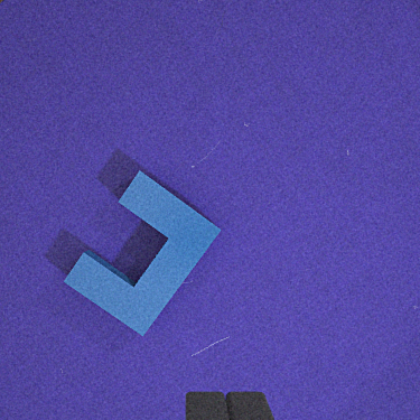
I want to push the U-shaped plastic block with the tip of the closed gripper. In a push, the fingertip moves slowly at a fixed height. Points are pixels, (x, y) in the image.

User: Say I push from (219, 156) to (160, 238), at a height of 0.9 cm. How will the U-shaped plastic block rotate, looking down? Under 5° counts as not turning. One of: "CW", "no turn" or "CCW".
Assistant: no turn
